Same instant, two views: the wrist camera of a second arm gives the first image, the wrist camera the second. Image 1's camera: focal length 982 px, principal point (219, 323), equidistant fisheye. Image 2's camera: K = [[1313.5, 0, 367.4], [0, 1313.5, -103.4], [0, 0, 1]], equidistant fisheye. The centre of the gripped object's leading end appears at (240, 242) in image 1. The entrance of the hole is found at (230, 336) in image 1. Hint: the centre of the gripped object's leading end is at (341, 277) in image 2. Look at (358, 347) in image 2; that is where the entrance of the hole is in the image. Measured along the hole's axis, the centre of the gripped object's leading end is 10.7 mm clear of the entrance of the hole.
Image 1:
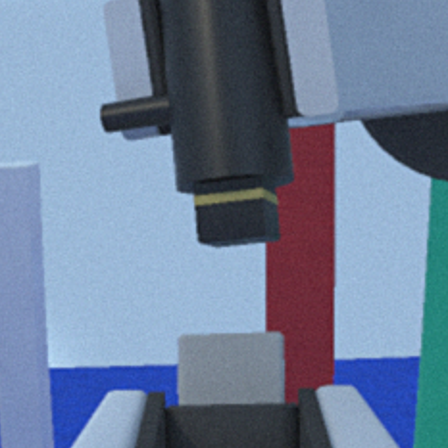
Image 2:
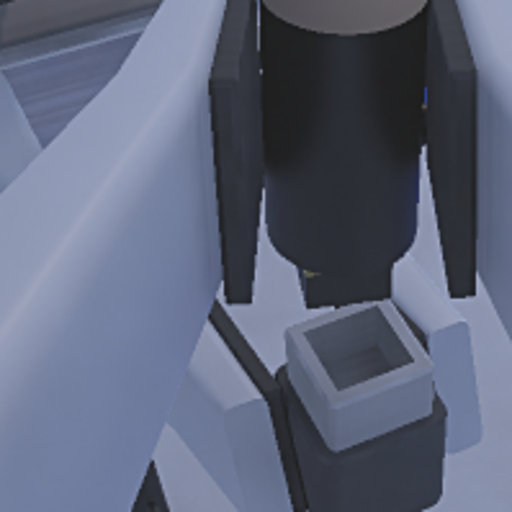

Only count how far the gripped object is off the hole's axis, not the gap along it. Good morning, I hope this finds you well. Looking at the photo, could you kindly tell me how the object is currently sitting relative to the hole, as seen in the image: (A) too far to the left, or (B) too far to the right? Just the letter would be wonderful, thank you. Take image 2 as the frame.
A
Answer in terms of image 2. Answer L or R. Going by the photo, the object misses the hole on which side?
L
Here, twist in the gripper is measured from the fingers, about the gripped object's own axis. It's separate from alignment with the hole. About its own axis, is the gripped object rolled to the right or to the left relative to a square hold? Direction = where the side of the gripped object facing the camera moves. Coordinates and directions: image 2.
Right
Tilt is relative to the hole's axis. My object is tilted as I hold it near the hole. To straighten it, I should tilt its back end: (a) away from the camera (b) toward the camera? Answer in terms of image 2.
b
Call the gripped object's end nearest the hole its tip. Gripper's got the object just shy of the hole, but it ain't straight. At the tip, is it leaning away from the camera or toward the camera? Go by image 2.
Toward
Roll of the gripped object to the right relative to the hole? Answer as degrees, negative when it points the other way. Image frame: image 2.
-14.6
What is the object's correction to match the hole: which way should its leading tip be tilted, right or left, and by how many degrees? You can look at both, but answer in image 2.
Right, 1.6 degrees
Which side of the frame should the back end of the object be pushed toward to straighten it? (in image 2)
Left
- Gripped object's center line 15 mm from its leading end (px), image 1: (228, 114)
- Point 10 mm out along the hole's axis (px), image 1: (228, 249)
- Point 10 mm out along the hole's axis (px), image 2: (356, 280)
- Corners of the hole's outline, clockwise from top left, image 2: (302, 332), (377, 304), (415, 361), (338, 391)
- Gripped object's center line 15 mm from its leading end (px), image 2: (342, 149)
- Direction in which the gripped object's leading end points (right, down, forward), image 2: [-0.02, 0.89, 0.45]
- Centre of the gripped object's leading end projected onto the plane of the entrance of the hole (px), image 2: (343, 348)
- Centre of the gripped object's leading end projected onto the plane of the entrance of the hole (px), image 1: (242, 335)
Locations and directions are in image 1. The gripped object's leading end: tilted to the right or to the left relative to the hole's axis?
Right
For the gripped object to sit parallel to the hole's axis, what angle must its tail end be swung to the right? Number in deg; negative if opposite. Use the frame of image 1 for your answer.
3.7
